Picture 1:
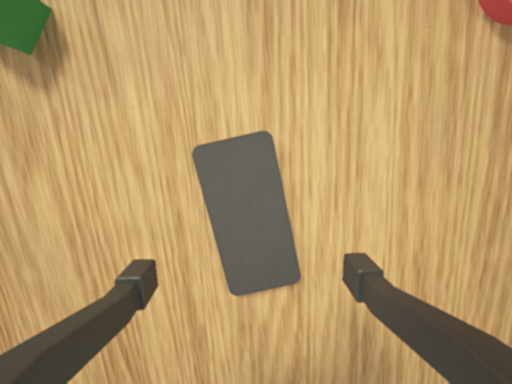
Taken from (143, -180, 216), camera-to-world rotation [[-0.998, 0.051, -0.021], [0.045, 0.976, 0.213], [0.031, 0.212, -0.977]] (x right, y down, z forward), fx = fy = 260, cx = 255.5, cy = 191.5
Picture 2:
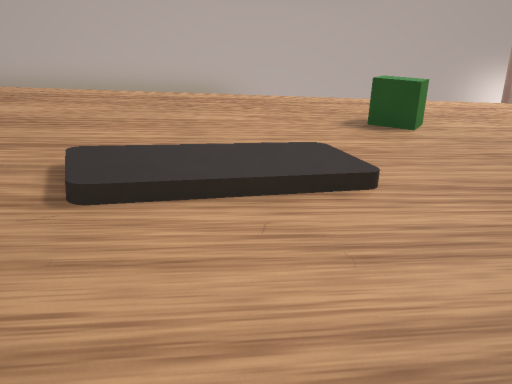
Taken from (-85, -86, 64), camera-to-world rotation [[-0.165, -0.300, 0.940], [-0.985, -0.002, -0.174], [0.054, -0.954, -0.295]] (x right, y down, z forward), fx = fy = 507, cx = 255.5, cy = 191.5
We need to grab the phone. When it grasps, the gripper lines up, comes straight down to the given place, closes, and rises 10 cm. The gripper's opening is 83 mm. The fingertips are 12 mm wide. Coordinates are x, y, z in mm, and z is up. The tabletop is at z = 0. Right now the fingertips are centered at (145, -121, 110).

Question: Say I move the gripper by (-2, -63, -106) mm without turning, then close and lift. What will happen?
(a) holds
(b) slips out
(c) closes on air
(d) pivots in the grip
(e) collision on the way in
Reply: b

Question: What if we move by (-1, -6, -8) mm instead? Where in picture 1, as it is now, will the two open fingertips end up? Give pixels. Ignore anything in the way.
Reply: (164, 253) and (339, 248)

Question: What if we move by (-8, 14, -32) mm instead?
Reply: (193, 266) and (336, 262)
